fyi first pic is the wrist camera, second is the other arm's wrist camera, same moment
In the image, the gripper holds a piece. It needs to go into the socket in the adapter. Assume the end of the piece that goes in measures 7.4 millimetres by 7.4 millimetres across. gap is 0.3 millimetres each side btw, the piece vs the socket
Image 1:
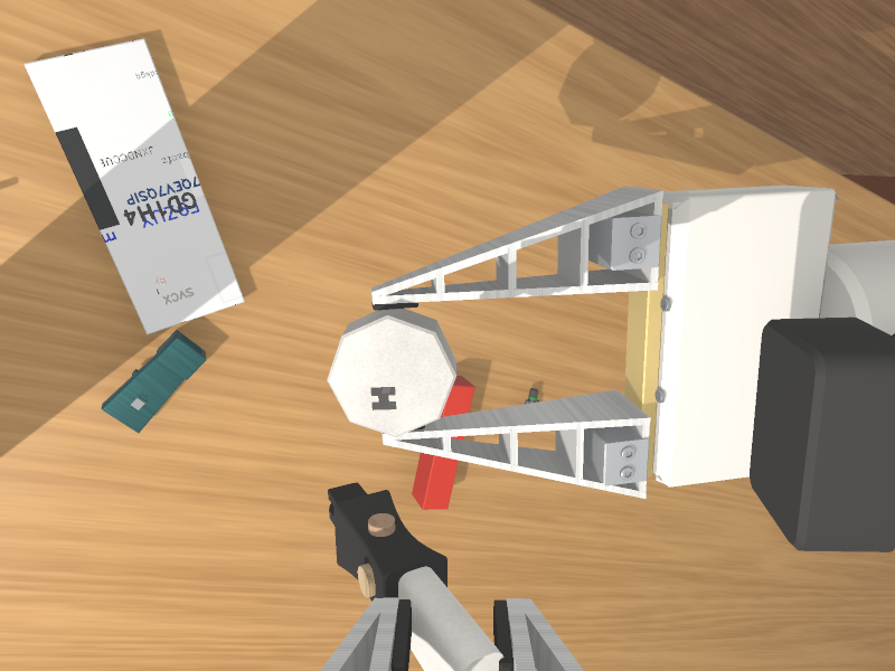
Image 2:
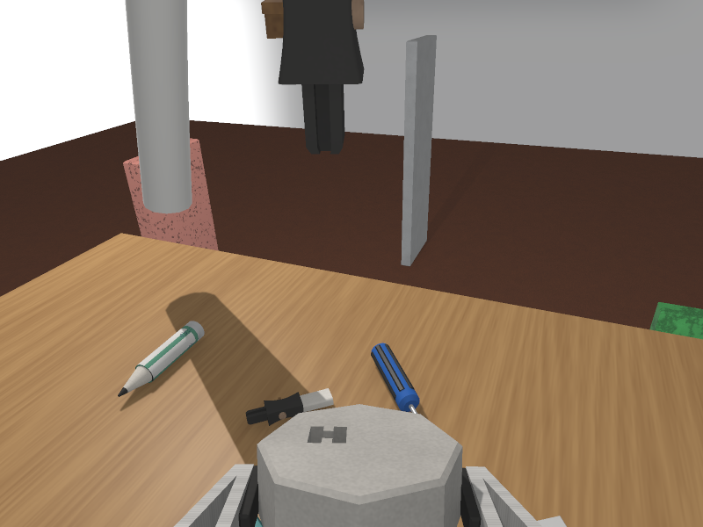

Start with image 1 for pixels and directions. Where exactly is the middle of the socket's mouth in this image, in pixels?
(383, 398)
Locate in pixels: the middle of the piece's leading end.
(341, 496)
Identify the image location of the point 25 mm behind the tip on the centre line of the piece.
(381, 552)
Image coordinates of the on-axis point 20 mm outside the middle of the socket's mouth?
(376, 423)
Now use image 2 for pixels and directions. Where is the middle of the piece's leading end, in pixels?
(326, 148)
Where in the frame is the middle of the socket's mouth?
(327, 434)
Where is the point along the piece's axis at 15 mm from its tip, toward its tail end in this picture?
(322, 74)
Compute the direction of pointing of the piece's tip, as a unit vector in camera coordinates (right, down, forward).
[0.02, 0.83, 0.56]
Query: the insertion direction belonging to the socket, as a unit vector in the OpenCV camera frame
[0.00, 1.00, 0.10]
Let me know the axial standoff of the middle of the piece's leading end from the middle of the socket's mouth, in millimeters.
61 mm
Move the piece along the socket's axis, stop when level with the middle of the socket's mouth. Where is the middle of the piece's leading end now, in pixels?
(327, 426)
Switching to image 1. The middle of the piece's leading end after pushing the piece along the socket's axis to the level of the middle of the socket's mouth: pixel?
(372, 399)
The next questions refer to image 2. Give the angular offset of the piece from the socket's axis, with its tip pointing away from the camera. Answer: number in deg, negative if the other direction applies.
28.5
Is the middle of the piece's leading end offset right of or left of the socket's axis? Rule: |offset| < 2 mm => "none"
none
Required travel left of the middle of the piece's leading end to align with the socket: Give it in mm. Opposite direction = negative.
0
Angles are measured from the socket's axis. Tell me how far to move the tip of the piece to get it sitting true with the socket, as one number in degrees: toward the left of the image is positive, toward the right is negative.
2.4°
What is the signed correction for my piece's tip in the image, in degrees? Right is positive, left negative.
-2.4°
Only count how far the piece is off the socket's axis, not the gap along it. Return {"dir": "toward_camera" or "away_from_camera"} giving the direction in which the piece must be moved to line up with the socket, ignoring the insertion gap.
{"dir": "toward_camera"}
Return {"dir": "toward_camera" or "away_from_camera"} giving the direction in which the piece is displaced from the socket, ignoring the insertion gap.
{"dir": "away_from_camera"}
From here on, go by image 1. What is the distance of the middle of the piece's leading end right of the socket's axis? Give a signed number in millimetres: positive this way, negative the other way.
-3
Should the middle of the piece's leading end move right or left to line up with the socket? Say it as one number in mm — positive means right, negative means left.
3
